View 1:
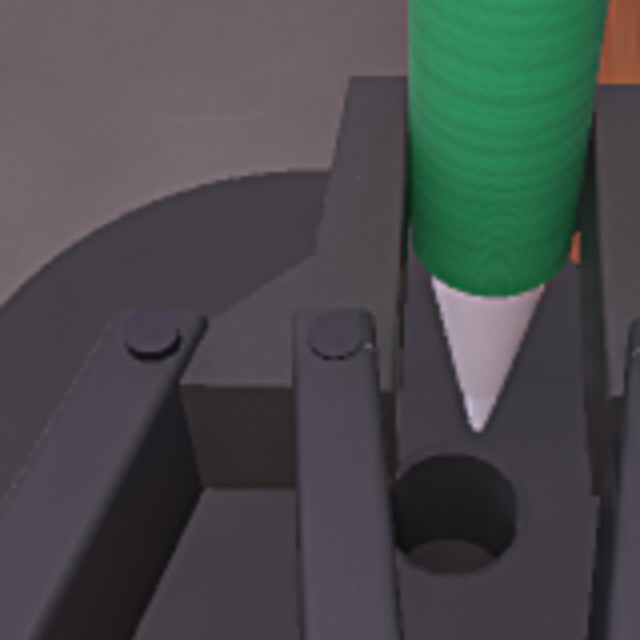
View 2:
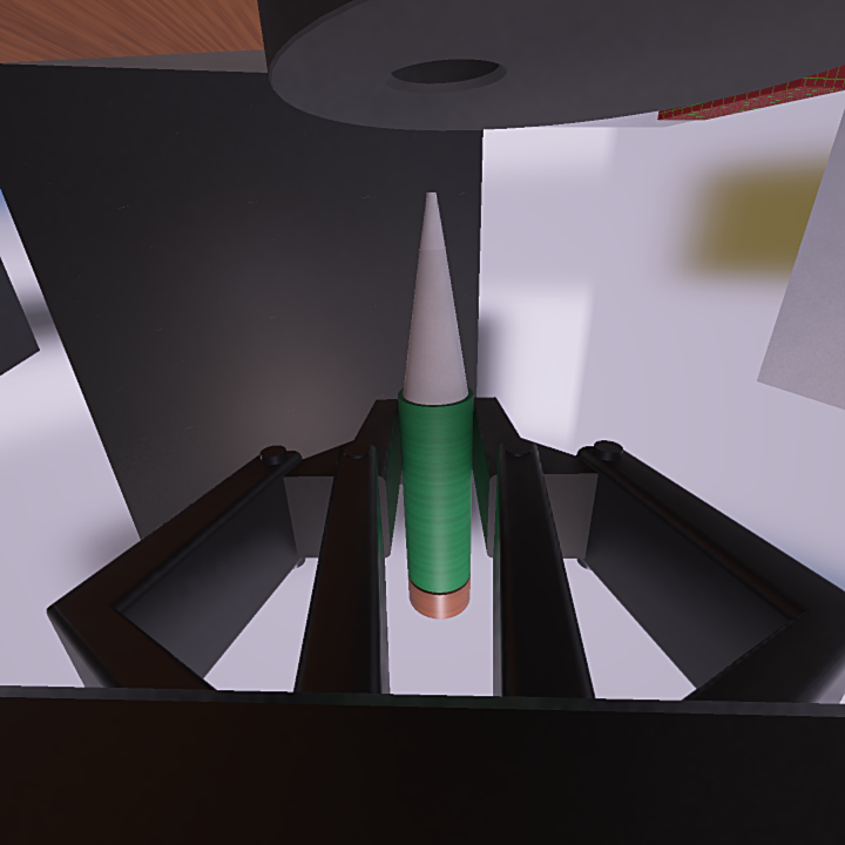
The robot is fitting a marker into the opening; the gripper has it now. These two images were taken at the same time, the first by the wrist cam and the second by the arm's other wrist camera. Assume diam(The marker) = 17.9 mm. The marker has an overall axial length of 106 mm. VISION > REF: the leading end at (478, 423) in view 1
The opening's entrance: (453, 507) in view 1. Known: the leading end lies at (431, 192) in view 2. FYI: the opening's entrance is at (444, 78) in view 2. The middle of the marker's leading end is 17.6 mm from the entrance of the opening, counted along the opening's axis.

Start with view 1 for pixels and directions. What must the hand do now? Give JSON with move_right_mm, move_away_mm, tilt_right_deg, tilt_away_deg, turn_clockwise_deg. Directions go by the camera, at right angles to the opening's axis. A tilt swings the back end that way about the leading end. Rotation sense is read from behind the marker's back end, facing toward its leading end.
{"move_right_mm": -2.6, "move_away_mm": -2.7, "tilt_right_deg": 0, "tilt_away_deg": 3, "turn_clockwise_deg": 0}
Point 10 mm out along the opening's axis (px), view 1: (455, 470)
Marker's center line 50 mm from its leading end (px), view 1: (495, 183)
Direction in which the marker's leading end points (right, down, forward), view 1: [-0.05, 0.60, 0.80]
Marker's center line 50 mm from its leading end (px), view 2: (436, 423)
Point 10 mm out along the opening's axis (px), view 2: (445, 145)
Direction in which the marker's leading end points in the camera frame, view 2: [-0.04, -0.92, -0.39]
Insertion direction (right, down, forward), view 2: [-0.04, -0.90, -0.44]
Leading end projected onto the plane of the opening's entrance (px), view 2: (429, 83)
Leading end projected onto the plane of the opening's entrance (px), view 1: (473, 491)
